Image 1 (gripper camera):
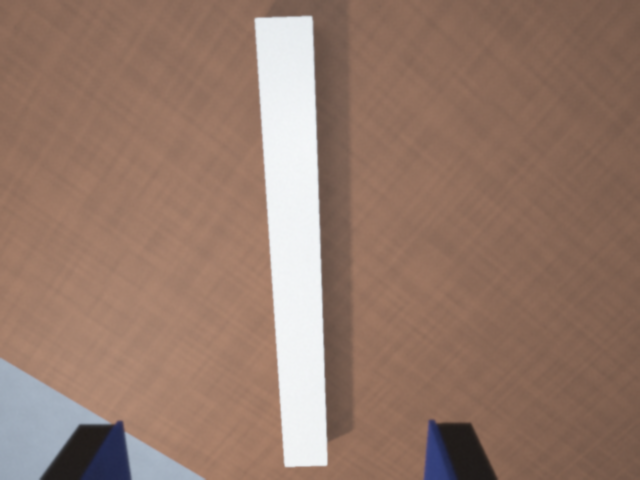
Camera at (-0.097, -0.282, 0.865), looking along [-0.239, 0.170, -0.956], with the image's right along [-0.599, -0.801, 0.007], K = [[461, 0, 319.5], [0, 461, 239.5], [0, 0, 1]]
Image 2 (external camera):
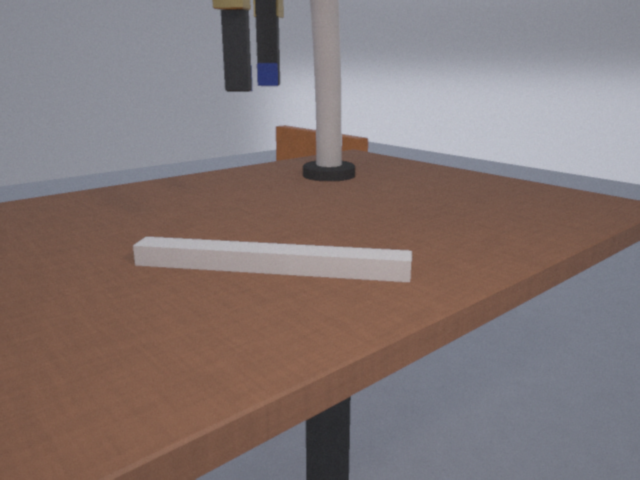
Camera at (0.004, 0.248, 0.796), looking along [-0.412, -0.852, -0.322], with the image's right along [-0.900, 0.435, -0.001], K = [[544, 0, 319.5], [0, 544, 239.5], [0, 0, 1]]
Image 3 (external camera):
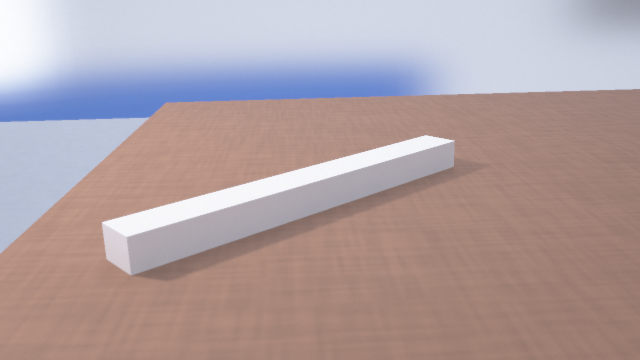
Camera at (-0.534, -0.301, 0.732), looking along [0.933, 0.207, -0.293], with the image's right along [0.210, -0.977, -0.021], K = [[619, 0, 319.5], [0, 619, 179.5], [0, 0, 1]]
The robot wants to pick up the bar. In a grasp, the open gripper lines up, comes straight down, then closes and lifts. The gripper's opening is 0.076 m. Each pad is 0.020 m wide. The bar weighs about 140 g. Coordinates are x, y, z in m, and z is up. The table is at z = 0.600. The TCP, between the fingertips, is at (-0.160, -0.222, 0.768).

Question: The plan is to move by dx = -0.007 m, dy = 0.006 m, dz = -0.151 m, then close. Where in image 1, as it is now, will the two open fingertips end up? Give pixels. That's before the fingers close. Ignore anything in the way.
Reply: (231, 272) and (364, 272)

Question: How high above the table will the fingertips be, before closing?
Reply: 0.017 m

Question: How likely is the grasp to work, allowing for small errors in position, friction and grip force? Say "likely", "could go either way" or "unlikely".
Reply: likely
